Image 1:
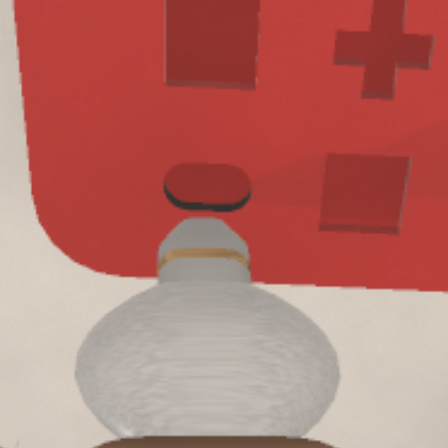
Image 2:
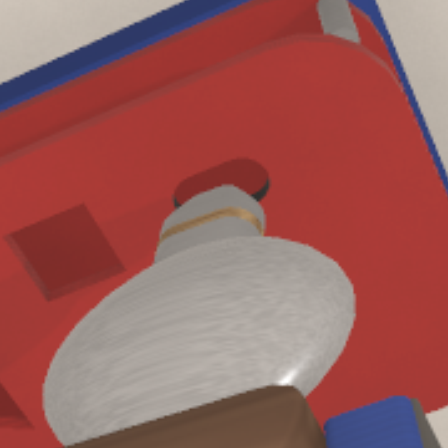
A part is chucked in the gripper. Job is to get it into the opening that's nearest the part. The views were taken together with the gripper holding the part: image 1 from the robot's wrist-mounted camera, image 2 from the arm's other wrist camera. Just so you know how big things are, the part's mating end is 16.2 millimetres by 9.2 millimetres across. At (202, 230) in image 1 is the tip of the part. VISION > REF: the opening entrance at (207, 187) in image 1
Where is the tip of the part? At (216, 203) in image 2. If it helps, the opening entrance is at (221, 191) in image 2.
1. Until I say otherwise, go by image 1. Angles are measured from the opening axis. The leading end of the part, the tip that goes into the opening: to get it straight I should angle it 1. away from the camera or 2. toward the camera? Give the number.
1

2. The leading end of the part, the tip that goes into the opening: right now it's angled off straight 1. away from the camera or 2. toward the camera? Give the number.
2

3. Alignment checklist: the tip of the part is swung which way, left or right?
left

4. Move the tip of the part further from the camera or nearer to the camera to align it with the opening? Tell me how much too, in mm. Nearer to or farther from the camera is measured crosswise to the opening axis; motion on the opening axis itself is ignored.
nearer, 3.7 mm

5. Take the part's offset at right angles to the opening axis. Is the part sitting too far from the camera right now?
Yes

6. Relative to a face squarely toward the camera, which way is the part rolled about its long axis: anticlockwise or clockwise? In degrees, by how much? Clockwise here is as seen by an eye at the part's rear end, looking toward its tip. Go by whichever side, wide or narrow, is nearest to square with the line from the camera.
clockwise, 3°
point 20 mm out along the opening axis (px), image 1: (203, 242)
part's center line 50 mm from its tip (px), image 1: (210, 426)
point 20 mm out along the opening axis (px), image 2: (226, 263)
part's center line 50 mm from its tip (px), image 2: (183, 412)
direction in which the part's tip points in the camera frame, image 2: [0.11, -0.48, 0.87]
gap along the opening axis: 9.3 mm
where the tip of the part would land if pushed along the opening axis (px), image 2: (214, 172)
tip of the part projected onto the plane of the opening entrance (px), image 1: (204, 205)
